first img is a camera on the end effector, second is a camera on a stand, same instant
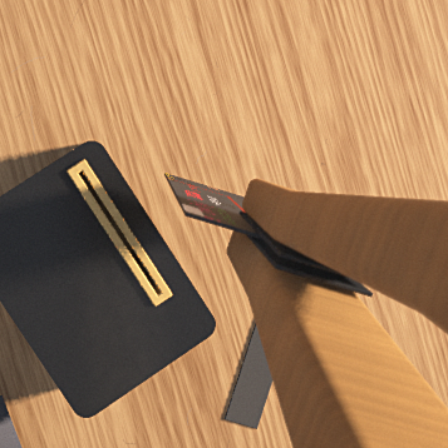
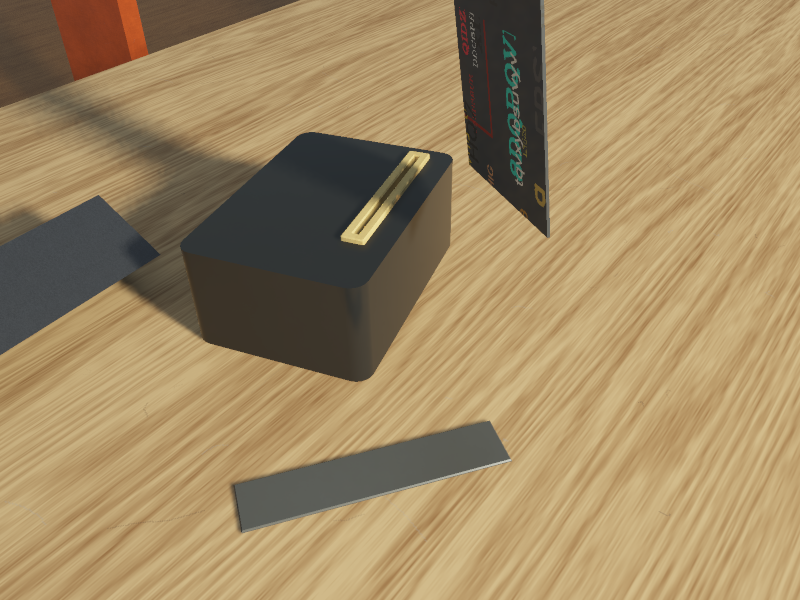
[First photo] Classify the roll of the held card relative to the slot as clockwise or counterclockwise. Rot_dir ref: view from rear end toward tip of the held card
counterclockwise
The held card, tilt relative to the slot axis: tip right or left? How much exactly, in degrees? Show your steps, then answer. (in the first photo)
Tip at x=235, y=195
10 mm back along its center line: x=240, y=199
If it were straight, that would be at x=243, y=197
The difference has a component of 3.0 px left
At about 2.82 px/mm, that's 3.0 / 2.82 = 1.1 mm
Its rear end leans asin(1.1 / 10) = 6° that way, so its tip points right
So: right, 6°
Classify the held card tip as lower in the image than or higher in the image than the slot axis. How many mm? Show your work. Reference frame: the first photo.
Tip at x=235, y=195, slot at x=120, y=233
Gap along the axis ≈ 11.1 mm
Pushed straight in, it lands at x=227, y=193
Its miss has a component of 38.9 px up in the image
Scale that way ≈ 2.65 px/mm
Offset = 38.9 / 2.65 = 14.7 mm
So: higher, 14.7 mm
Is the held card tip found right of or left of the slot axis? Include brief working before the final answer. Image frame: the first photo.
Tip at x=235, y=195, slot at x=120, y=233
Gap along the axis ≈ 11.1 mm
Pushed straight in, it lands at x=227, y=193
Its miss has a component of 107.5 px right
Scale that way ≈ 2.62 px/mm
Offset = 107.5 / 2.62 = 41.0 mm
So: right
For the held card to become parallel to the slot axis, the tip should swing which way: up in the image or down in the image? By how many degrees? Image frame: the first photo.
down, 4°
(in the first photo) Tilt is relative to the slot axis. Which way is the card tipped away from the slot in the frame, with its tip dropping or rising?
rising
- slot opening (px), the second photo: x=388, y=191
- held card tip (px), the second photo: x=505, y=197
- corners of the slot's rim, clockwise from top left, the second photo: x=414, y=155, x=418, y=156, x=359, y=232, x=353, y=231
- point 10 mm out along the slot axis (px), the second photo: x=387, y=164
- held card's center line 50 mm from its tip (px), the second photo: x=495, y=29
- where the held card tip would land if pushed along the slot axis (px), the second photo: x=503, y=229
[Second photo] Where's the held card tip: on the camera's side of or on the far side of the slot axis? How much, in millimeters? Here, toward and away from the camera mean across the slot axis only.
camera's side, 22.5 mm
